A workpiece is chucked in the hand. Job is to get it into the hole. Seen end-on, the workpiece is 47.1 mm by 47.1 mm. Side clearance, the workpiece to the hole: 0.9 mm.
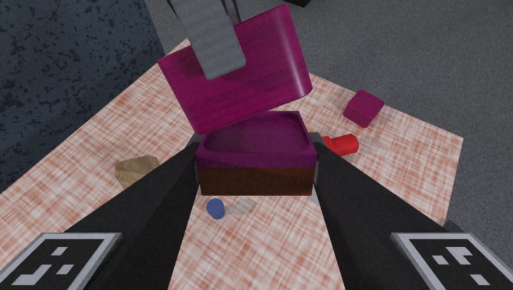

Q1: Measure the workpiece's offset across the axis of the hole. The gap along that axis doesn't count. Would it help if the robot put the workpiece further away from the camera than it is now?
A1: Yes
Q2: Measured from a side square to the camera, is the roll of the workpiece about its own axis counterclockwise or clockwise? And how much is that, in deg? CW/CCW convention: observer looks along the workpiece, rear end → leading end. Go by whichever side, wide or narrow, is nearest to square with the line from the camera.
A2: Clockwise, 7°
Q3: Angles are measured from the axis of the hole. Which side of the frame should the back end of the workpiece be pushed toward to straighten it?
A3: Right
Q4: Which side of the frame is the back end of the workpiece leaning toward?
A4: Left
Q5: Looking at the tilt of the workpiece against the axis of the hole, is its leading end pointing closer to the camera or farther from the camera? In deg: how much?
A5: Closer, 4°
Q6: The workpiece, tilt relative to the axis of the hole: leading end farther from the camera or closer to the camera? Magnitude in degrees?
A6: Closer, 4°
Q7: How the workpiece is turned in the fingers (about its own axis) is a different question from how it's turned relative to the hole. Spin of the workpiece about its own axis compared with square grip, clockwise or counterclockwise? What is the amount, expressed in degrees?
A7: 0°
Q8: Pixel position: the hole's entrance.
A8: (256, 128)
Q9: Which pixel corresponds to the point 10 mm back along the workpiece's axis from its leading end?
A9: (244, 78)
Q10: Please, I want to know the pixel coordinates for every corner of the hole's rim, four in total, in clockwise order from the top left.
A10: (216, 111), (296, 111), (313, 152), (199, 152)
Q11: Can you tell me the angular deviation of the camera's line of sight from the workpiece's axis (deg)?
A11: 77°
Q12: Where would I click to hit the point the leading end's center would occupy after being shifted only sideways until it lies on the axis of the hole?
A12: (256, 91)
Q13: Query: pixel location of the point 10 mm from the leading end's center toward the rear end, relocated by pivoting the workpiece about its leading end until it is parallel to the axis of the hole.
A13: (253, 77)
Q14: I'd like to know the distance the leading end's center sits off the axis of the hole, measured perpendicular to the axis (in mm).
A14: 12.9 mm
